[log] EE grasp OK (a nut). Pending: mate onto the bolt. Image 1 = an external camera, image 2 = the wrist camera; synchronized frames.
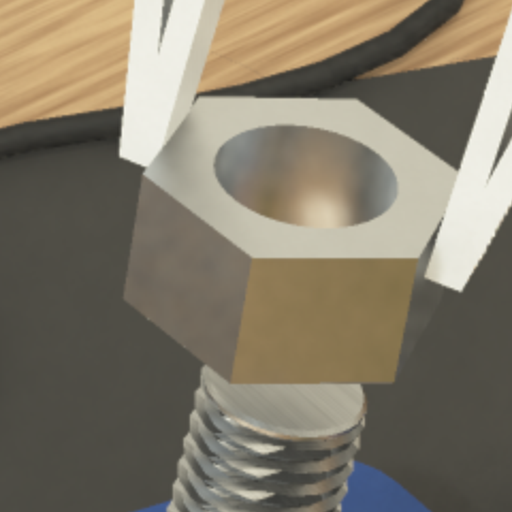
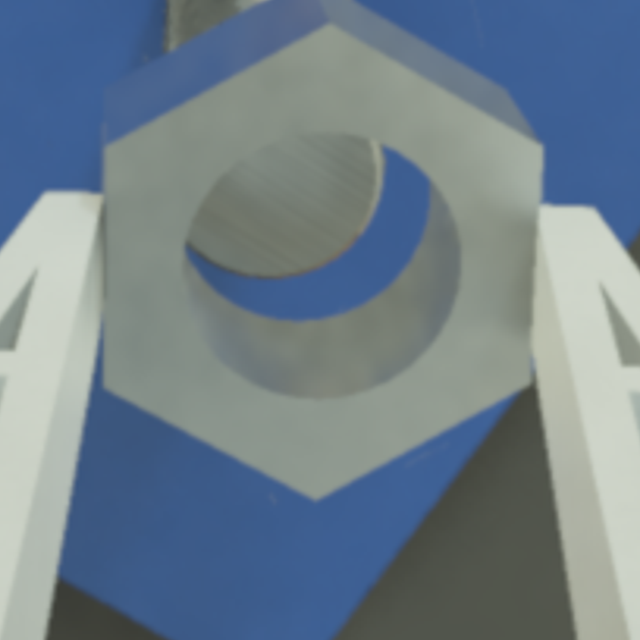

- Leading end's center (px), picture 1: (283, 301)
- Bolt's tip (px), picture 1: (286, 384)
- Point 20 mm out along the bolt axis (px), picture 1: (324, 238)
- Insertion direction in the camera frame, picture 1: [-0.24, 0.87, 0.42]
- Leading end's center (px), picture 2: (302, 199)
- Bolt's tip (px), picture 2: (270, 177)
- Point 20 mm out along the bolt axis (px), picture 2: (276, 265)
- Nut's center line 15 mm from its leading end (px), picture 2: (320, 259)
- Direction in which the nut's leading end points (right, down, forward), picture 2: [-0.10, -0.25, 0.96]
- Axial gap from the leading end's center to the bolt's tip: 11.9 mm
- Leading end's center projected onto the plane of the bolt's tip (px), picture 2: (297, 150)
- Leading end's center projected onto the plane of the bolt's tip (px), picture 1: (261, 387)

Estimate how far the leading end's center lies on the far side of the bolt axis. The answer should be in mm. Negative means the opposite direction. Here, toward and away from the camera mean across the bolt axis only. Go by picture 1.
-2.0

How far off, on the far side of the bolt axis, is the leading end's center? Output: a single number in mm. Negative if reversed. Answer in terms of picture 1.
-2.0

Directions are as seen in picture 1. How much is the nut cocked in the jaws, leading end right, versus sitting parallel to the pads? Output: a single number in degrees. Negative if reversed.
5

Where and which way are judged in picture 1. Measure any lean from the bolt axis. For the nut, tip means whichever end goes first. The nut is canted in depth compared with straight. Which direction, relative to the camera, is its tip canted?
Away from the camera

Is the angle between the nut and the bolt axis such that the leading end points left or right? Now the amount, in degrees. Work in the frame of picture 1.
Right, 3 degrees

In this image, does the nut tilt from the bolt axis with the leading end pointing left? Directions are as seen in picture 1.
No
